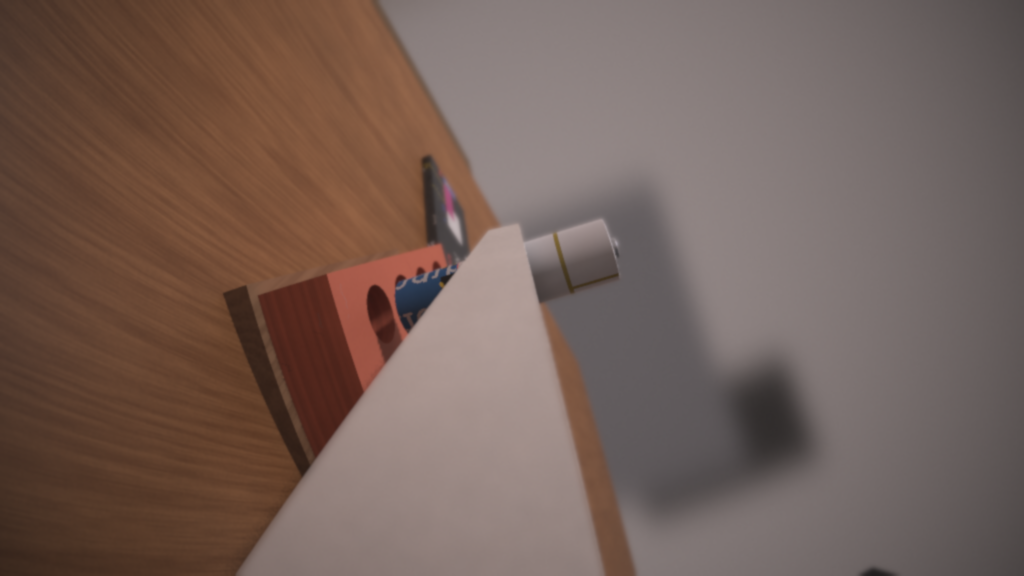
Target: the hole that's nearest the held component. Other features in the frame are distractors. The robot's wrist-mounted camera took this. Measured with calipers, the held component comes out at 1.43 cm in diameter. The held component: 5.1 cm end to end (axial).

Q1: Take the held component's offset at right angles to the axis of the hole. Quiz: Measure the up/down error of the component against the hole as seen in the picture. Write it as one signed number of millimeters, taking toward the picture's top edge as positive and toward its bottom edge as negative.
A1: -0.6 mm
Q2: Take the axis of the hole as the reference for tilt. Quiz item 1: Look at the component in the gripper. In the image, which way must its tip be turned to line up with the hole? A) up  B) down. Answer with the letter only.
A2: A
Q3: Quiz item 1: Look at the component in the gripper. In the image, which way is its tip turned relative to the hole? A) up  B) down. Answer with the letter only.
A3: B
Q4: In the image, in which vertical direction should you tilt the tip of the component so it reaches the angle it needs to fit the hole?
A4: Up
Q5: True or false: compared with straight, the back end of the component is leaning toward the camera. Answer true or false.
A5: true
